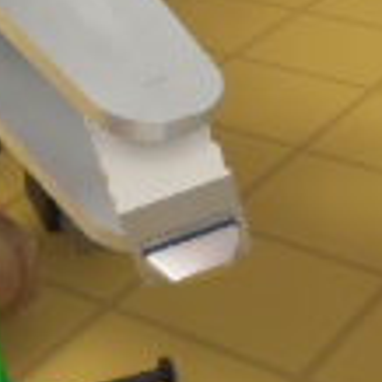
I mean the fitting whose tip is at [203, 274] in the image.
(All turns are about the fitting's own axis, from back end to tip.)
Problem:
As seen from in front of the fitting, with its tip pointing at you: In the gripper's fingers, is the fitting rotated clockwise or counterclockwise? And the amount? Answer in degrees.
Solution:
counterclockwise, 19 degrees
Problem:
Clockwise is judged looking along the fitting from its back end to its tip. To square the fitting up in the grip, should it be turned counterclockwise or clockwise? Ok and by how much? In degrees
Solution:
counterclockwise, 19 degrees
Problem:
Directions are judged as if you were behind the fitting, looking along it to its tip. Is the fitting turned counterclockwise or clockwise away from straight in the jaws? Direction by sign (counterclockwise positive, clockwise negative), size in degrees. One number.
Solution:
-19
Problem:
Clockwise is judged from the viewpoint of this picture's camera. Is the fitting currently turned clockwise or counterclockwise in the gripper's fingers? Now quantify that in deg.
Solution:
counterclockwise, 19 degrees
